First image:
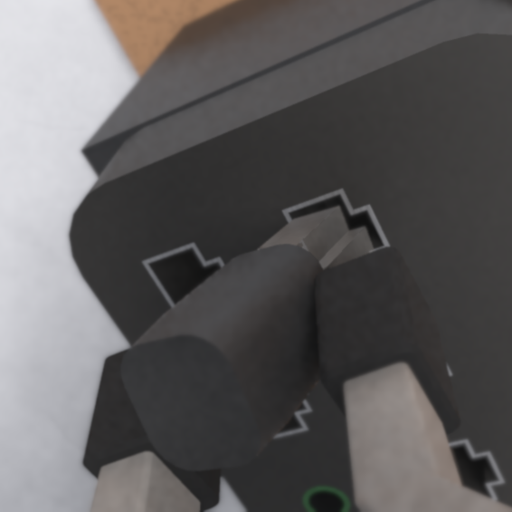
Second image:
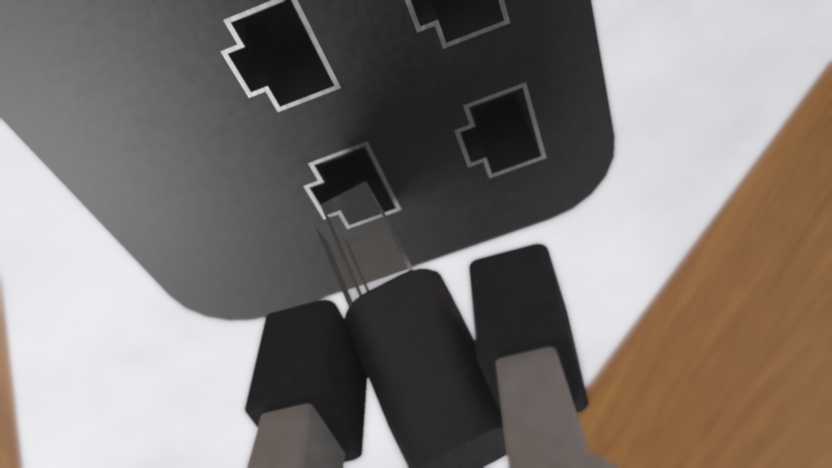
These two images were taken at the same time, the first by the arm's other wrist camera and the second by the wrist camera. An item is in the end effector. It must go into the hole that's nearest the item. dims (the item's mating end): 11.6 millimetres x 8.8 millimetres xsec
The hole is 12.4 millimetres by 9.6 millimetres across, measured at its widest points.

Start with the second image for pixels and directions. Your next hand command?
Tilt the item's tail end 14° to the left and 11° nearer to the camera, pivoting on its tip. Shift the item 0.8 mm nearer to the camera. Then push it straight in.
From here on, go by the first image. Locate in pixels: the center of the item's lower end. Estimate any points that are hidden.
(333, 254)
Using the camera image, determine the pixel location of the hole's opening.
(334, 242)
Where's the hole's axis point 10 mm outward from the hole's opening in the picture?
(325, 286)
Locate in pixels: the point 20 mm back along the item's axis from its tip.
(265, 325)
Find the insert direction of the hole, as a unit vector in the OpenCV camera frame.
[0.17, -0.53, 0.83]
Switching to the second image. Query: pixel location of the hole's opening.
(356, 187)
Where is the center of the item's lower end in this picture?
(356, 213)
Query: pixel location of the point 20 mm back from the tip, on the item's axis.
(413, 337)
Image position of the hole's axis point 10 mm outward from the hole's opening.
(363, 237)
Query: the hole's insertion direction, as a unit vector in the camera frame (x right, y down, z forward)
[-0.15, -0.69, 0.71]
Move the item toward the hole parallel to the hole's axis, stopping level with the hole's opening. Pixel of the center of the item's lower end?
(353, 192)
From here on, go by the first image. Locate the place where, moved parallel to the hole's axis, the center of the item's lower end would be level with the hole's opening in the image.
(336, 236)
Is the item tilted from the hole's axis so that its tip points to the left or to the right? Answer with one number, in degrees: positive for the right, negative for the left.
16
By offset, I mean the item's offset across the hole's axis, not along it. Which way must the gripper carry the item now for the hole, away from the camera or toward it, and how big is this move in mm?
Away from the camera, 1.0 mm.
